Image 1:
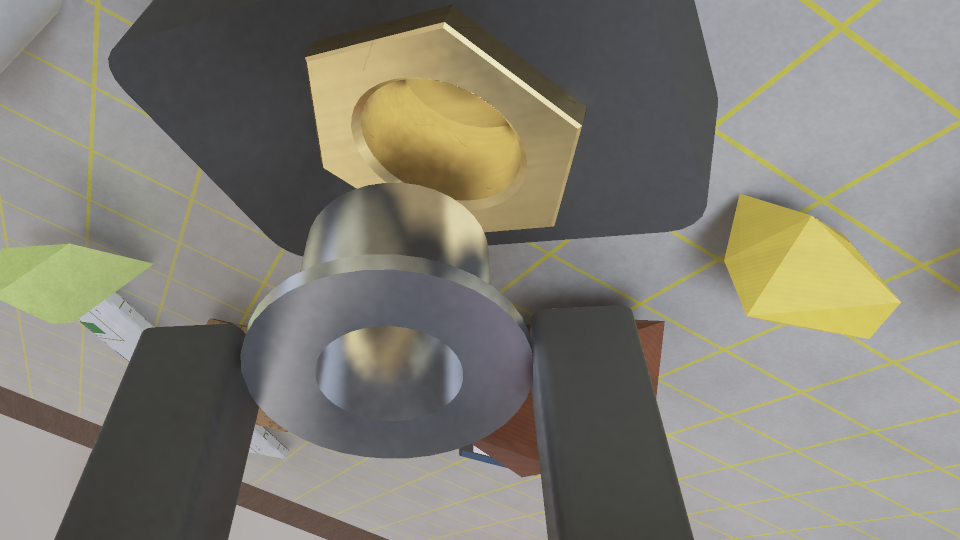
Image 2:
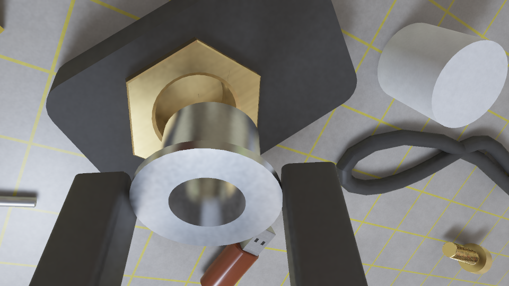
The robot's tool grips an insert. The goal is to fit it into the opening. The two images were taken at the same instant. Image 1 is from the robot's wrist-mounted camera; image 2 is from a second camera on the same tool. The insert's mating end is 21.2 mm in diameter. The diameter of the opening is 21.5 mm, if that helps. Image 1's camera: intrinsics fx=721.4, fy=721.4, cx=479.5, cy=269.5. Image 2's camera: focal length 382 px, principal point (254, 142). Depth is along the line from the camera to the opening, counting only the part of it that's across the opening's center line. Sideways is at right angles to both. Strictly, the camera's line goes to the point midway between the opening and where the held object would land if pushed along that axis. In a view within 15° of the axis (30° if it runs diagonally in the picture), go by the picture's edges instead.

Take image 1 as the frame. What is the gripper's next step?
Swing the insert's back end 11° to the left and 19° away from the viewer, pivoting on its leading end. Move the insert 1.0 mm toward the viewer. Then guide it straight in.

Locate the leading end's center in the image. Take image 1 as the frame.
(398, 256)

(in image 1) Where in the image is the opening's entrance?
(437, 150)

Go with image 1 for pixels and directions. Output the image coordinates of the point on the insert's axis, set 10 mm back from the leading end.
(394, 318)

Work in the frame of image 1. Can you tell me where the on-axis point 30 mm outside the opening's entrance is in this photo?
(356, 351)

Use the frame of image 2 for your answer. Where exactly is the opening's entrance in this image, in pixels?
(197, 115)

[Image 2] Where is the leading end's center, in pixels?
(211, 140)

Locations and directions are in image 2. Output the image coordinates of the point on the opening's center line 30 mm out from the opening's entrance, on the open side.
(228, 175)

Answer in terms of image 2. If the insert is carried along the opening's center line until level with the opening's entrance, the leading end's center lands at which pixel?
(197, 112)

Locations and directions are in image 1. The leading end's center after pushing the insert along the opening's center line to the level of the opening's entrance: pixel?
(438, 156)

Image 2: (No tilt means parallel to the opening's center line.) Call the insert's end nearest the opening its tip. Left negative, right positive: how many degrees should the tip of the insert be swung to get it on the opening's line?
-20°

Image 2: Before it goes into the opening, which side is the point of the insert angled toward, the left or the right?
It's angled toward the right.
